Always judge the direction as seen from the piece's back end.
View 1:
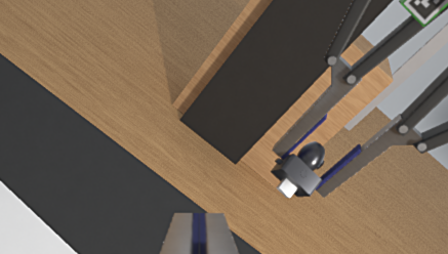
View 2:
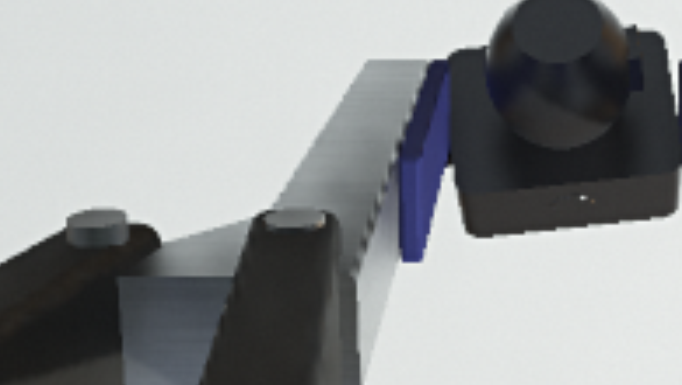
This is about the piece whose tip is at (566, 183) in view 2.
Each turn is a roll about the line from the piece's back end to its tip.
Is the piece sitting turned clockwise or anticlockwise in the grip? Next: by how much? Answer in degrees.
anticlockwise, 6 deg
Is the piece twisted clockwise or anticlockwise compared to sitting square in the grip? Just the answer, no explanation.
anticlockwise
